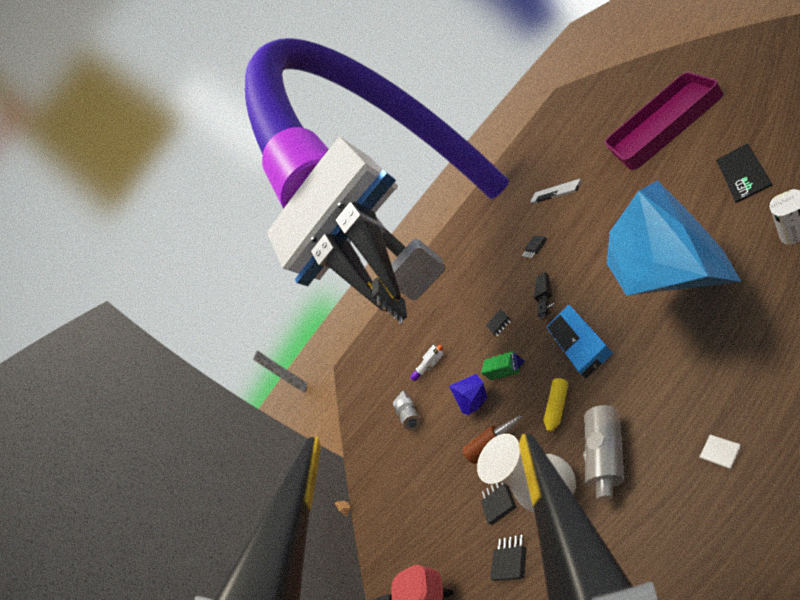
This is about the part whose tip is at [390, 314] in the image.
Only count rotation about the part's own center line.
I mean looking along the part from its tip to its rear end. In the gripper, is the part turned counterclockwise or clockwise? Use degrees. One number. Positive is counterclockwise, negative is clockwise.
-6.4
